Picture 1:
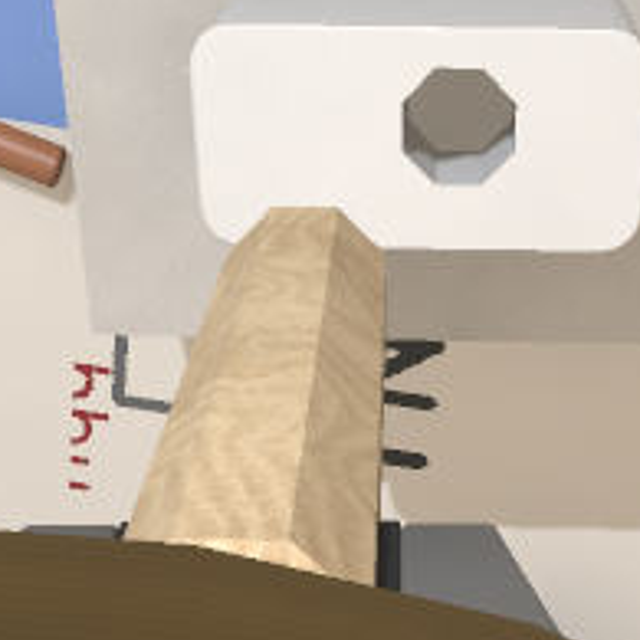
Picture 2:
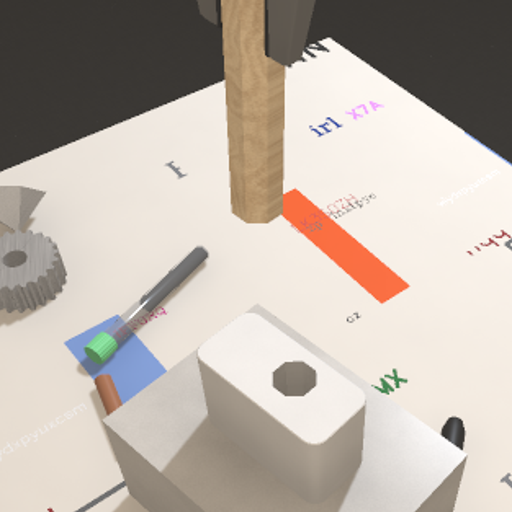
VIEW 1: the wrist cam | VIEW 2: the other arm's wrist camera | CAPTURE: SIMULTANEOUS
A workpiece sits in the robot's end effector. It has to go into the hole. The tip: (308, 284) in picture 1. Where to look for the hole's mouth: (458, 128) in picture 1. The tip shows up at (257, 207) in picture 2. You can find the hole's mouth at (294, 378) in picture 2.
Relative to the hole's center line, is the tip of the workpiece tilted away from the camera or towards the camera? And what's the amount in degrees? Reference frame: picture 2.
1° away
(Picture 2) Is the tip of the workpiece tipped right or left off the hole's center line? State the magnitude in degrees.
3° left
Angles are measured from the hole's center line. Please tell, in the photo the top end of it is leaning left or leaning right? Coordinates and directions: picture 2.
right
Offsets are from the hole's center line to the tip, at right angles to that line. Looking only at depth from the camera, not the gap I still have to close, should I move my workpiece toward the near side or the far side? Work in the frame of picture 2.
Toward the near side.
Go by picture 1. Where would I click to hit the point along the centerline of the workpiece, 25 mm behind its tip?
(294, 357)
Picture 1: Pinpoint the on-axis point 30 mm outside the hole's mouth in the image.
(455, 175)
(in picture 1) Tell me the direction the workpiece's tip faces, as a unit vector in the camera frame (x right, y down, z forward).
[-0.03, -0.49, 0.87]
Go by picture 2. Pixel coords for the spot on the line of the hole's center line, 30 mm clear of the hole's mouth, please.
(292, 332)
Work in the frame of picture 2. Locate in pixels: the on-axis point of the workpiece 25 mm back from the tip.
(256, 149)
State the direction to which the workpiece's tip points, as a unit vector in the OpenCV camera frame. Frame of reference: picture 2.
[-0.10, 0.62, 0.78]
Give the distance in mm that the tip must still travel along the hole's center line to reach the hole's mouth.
83.7 mm
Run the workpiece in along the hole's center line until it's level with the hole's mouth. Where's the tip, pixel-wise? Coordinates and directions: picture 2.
(269, 357)
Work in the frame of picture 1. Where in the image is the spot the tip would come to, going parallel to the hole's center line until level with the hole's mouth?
(360, 120)
